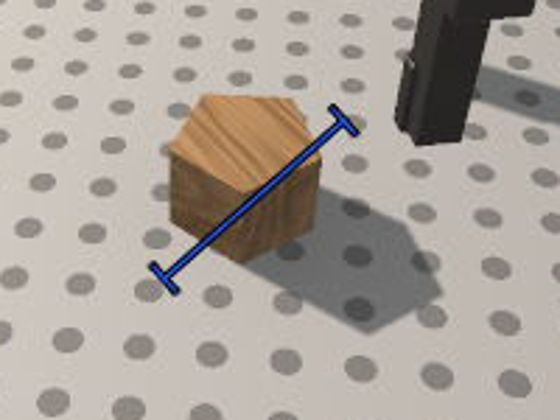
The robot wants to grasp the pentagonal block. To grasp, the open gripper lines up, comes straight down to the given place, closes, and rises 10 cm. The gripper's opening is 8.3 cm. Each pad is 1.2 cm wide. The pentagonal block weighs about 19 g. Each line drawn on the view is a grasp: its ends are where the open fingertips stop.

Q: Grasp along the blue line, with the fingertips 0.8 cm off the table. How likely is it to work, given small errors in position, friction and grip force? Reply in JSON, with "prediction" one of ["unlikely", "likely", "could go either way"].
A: {"prediction": "likely"}
